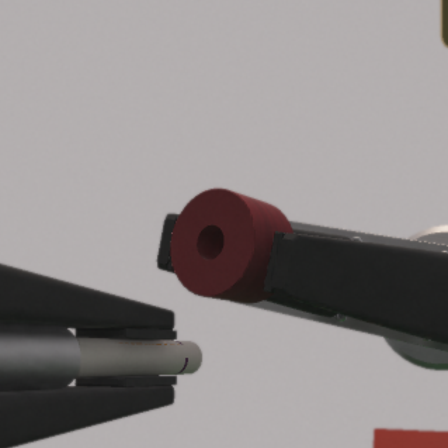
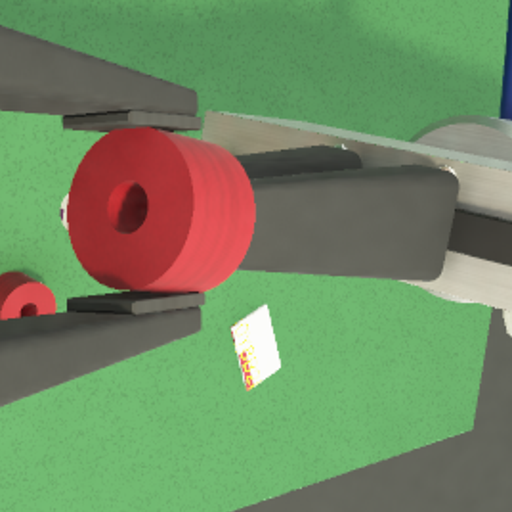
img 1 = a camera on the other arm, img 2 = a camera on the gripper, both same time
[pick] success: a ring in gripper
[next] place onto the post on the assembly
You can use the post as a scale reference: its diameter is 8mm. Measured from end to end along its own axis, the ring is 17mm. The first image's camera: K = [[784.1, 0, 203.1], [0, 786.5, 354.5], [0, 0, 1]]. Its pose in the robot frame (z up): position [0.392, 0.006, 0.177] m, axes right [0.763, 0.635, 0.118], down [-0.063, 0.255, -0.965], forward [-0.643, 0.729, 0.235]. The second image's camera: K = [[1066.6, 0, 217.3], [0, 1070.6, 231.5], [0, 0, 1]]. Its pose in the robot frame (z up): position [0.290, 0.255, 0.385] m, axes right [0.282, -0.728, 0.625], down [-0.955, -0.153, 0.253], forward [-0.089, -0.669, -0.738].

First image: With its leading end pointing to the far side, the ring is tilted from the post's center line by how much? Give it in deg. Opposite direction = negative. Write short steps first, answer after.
Leading end at (210, 242)
10 mm back along its center line: (235, 248)
If it were straight, that would be at (232, 247)
The difference has a component of 3.5 px to the near side
At about 3.4 px/mm, that's 3.5 / 3.4 = 1.0 mm
Its back end leans asin(1.0 / 10) = 6° that way, so its leading end points to the far side
So: 6
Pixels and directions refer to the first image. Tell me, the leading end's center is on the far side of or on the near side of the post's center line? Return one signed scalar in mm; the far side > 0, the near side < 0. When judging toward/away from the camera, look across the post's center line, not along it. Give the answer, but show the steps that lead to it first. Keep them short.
The first image: leading end at (210, 242), post at (188, 357)
The second image: leading end at (192, 217), post at (76, 212)
Let g be the gap along the axis, d the offset away from the first image's camera, and s the offset downward in the first image
s ≈ -27.9 mm
In the first image it looks 5.1 mm out along the axis: 0.57 g - 0.82 d - 0.11 s = 5.1
In the second image it looks -19.6 mm out along the axis: 0.67 g + 0.07 d + 0.74 s = -19.6
Solving: g = 1.7 mm, d = -1.3 mm
So: -1.3
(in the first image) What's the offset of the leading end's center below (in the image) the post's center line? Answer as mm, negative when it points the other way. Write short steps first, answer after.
Leading end at (210, 242), post at (188, 357)
Gap along the axis ≈ 1.5 mm
Pushed straight on, it lands at (206, 241)
Its miss has a component of 117.2 px toward the top of the picture
Scale that way ≈ 4.2 px/mm
Offset = 117.2 / 4.2 = 27.9 mm
So: -27.9
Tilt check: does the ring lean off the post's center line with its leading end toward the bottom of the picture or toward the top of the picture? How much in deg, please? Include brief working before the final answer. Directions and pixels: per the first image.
Leading end at (210, 242)
10 mm back along its center line: (235, 248)
If it were straight, that would be at (232, 247)
The difference has a component of 1.0 px toward the bottom of the picture
At about 4.05 px/mm, that's 1.0 / 4.05 = 0.2 mm
Its back end leans asin(0.2 / 10) = 1° that way, so its leading end points toward the top of the picture
So: 1° up
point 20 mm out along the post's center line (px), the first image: (232, 357)
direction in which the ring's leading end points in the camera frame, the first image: [-0.63, -0.04, -0.77]
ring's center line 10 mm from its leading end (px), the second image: (155, 211)
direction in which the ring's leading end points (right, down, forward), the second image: [0.58, 0.08, 0.81]
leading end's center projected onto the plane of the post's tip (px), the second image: (197, 217)
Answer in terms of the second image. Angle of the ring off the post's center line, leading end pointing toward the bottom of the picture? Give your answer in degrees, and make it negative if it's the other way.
6
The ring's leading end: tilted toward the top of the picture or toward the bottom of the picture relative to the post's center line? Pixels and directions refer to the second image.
down
